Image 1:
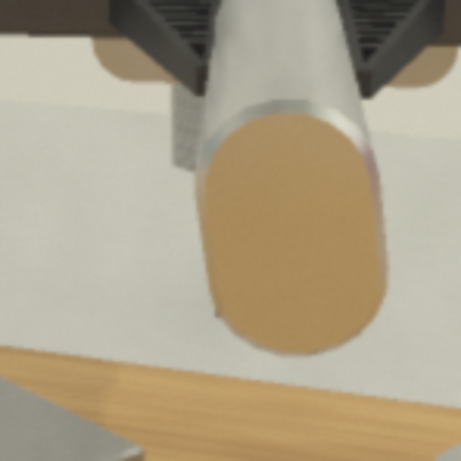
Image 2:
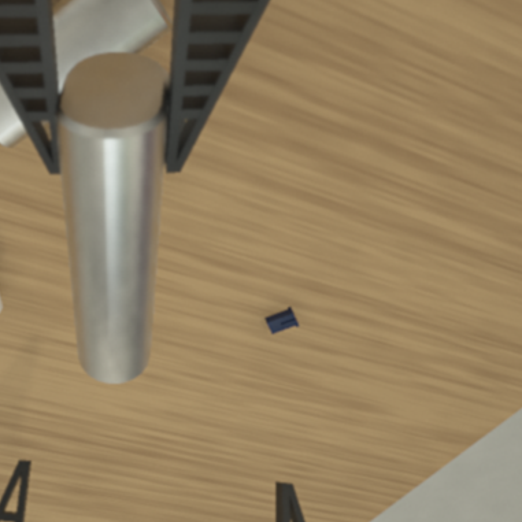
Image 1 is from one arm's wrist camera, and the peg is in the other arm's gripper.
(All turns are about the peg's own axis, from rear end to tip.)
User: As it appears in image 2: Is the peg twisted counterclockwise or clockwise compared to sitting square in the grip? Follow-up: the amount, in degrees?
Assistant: Clockwise, 8°

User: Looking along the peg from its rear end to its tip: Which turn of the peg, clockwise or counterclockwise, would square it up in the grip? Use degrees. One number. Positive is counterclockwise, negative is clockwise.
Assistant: 8

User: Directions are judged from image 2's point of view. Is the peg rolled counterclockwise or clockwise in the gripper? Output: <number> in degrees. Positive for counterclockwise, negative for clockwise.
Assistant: -8
